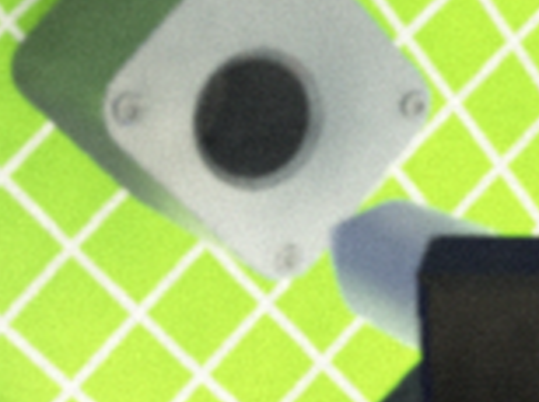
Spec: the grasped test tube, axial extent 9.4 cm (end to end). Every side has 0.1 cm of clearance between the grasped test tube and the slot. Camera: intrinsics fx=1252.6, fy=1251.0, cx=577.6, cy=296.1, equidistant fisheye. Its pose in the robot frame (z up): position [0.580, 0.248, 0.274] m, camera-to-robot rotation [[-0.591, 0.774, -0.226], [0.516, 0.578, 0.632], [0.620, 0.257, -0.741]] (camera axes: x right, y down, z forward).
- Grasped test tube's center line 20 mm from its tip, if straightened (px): x=399, y=265
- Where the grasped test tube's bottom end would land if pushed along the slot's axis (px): x=279, y=208
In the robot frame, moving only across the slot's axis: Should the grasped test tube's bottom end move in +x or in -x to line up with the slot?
-x
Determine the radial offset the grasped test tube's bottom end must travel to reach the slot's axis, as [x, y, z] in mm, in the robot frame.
[-9.0, -14.5, 0.0]
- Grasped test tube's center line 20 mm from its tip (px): x=399, y=265
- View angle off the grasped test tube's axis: 31°
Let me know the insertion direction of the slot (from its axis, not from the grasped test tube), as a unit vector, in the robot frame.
[0.00, 0.00, -1.00]
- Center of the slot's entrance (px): x=259, y=120
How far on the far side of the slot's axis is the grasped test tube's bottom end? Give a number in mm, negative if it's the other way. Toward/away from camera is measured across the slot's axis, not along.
11
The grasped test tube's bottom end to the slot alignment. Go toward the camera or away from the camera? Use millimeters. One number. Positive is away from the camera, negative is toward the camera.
-11
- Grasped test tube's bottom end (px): x=339, y=236
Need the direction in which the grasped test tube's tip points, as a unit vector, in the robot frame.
[0.00, 0.00, -1.00]
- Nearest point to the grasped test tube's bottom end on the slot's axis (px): x=318, y=140
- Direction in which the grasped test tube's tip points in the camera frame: [-0.62, -0.26, 0.74]
